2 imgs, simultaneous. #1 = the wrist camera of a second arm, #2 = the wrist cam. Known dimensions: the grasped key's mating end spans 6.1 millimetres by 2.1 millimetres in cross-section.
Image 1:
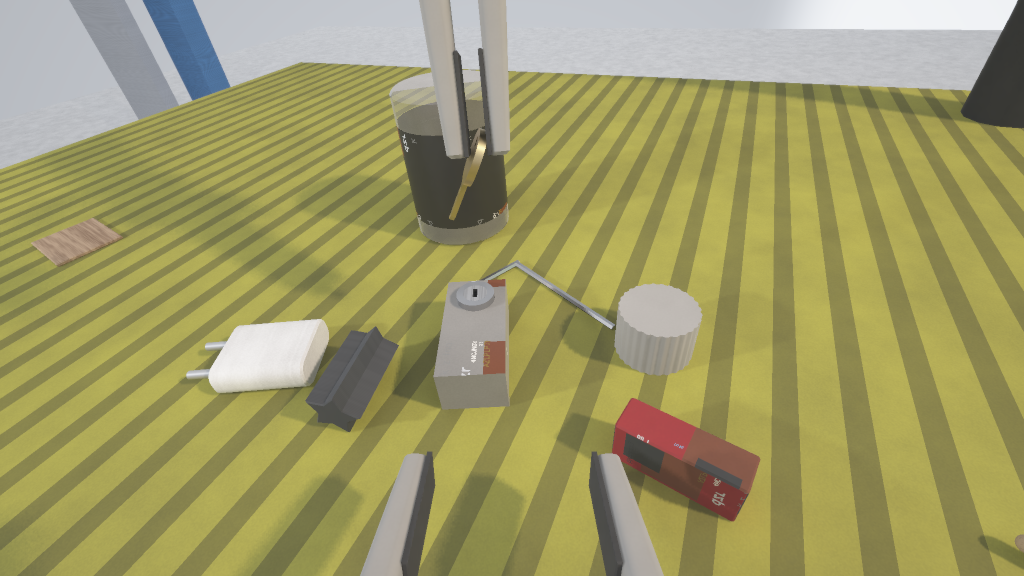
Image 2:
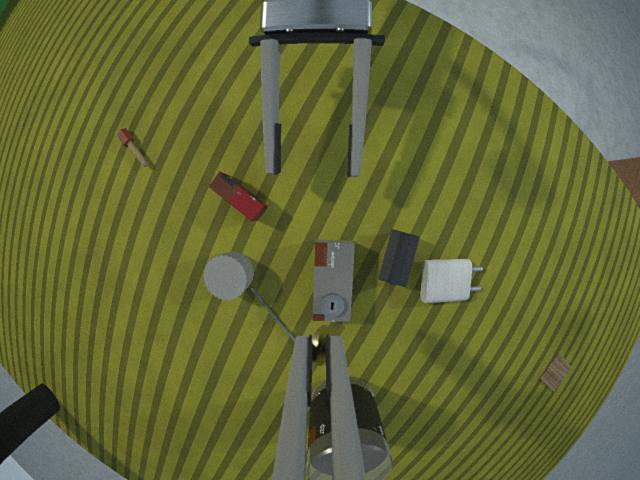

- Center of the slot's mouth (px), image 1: (475, 292)
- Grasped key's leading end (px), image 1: (451, 218)
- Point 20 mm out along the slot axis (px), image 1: (470, 260)
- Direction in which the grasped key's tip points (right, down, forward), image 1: [-0.38, 0.71, 0.60]
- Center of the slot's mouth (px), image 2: (332, 306)
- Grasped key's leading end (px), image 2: (343, 327)
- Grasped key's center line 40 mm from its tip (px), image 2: (315, 352)
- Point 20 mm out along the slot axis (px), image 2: (333, 314)
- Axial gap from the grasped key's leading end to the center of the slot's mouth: 43.4 mm
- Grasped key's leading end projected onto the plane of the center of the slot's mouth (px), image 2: (338, 305)
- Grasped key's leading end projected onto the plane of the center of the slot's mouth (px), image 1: (464, 293)

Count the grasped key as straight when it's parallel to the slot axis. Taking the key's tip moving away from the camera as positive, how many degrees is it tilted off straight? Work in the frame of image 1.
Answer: 6°

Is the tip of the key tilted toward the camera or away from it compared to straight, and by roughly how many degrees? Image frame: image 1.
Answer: Away from the camera, 6°

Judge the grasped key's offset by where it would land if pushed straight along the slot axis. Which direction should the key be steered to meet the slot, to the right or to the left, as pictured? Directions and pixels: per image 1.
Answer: It should be steered to the right.

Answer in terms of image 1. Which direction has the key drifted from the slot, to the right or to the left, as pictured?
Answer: It has drifted to the left.

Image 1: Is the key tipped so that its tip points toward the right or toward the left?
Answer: Its tip points toward the left.

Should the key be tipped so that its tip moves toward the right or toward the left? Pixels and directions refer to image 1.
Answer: Its tip should move toward the right.

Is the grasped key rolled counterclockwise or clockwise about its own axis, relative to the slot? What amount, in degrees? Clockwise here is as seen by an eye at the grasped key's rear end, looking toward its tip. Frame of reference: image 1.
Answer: Hard to tell from this view: probably between 14° clockwise and 16° counterclockwise. I'd look again from closer, or from another side.
